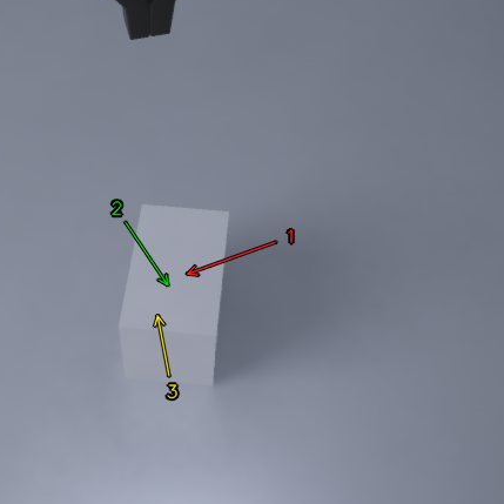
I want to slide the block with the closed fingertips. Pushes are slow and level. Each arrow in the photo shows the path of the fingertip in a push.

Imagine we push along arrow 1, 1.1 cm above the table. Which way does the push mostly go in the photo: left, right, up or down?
left

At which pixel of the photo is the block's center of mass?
[177, 294]

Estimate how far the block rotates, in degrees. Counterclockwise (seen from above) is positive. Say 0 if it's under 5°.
38
